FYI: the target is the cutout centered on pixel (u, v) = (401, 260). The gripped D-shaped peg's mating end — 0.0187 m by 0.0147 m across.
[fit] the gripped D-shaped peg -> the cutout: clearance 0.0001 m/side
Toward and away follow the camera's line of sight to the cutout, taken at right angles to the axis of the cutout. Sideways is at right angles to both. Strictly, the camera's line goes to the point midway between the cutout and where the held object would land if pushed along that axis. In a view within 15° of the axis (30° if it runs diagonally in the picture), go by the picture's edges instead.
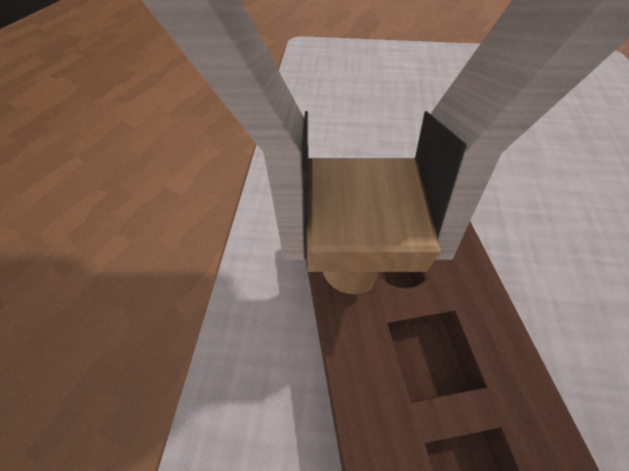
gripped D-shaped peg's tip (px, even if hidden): (351, 267)
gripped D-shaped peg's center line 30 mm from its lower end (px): (365, 208)
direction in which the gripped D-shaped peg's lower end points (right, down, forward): [0.00, 0.54, 0.84]
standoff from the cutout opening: 3.4 mm
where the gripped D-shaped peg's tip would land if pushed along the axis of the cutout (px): (350, 271)
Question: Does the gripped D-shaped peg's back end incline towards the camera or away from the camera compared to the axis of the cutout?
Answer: away
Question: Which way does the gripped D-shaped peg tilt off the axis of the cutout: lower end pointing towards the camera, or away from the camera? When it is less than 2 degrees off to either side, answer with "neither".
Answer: towards
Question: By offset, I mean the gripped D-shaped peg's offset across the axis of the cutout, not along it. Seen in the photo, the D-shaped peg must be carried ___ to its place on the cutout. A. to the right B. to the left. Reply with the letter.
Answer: A
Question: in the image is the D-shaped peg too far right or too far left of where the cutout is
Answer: too far left
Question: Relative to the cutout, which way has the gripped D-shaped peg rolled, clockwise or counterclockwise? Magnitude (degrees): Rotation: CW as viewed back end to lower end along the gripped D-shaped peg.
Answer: clockwise, 10 degrees
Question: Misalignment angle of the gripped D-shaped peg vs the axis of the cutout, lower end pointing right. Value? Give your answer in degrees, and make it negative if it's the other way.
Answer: 0
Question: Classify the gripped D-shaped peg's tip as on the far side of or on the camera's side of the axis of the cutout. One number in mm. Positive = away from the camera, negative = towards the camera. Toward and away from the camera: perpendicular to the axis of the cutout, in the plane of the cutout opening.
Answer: -10.6
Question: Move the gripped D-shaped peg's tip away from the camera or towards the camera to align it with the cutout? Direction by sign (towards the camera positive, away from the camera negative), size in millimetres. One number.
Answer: -10.6
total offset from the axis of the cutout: 17.4 mm
